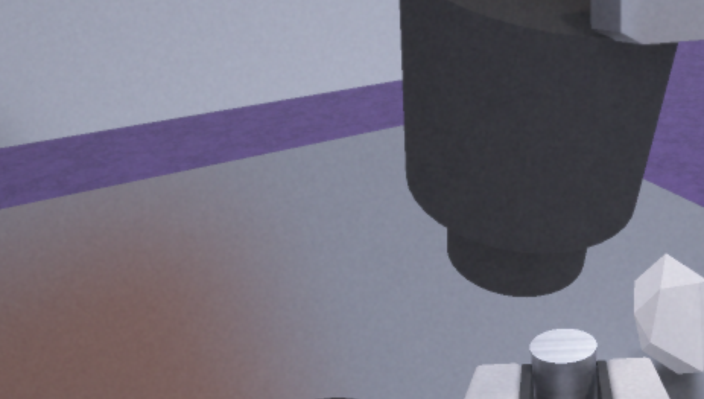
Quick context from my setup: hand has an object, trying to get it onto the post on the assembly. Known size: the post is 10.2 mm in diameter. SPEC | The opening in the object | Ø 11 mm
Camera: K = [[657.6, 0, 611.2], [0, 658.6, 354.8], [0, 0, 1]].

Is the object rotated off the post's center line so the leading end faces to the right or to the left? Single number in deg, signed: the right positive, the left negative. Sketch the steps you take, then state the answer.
Leading end at [516, 252]
30 mm back along its center line: [542, 26]
If it were straight, that would be at [496, 3]
The difference has a component of 44.7 px to the right
At about 9.29 px/mm, that's 44.7 / 9.29 = 4.8 mm
Its back end leans asin(4.8 / 30) = 9° that way, so its leading end points to the left
=> -9

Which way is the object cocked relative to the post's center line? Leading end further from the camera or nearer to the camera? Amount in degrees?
16° further

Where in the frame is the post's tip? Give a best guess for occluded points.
[563, 345]

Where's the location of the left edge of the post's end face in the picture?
[529, 347]

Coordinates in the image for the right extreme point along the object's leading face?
[583, 257]

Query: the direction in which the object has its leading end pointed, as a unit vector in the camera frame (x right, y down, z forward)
[-0.19, 0.67, 0.72]

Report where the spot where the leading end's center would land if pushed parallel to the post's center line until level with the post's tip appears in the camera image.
[524, 351]

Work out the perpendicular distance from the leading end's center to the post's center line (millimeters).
5.9
